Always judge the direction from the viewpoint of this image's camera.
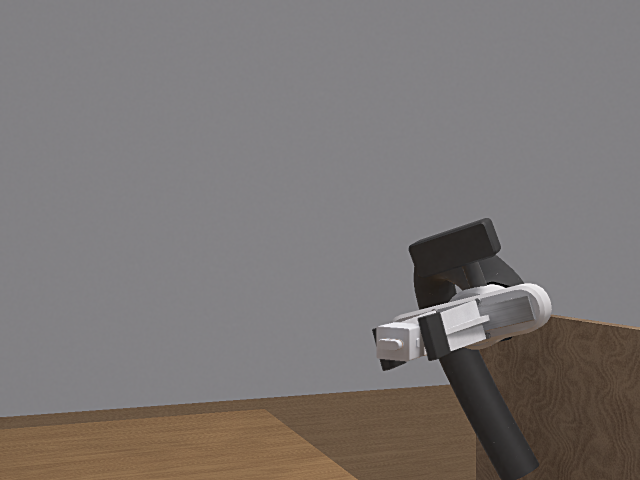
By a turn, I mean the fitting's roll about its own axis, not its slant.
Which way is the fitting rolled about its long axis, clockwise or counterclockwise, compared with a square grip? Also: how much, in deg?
Clockwise, 16.1°
